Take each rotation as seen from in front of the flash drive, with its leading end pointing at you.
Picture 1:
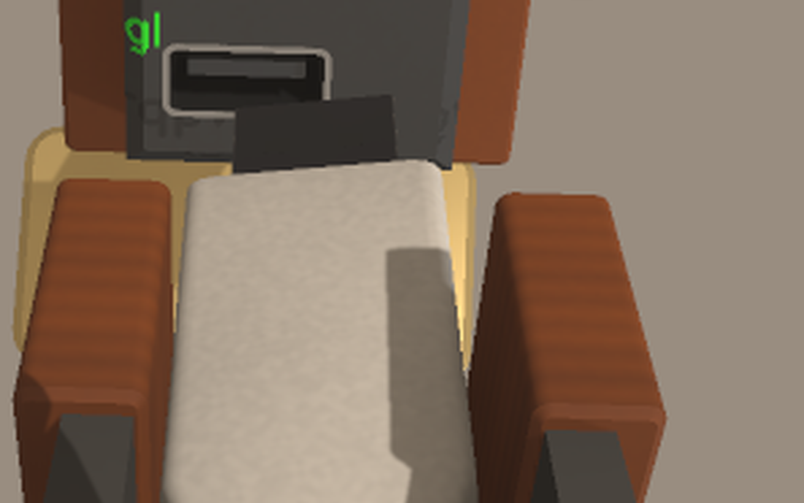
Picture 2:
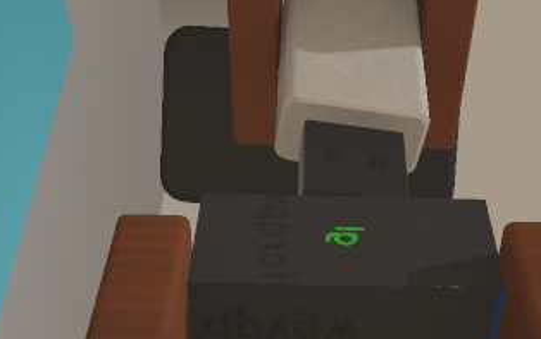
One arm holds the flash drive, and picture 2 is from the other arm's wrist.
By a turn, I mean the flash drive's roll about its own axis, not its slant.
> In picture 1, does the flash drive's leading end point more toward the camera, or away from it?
Away
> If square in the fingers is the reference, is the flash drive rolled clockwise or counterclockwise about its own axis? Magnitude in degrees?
Clockwise, 8.1°
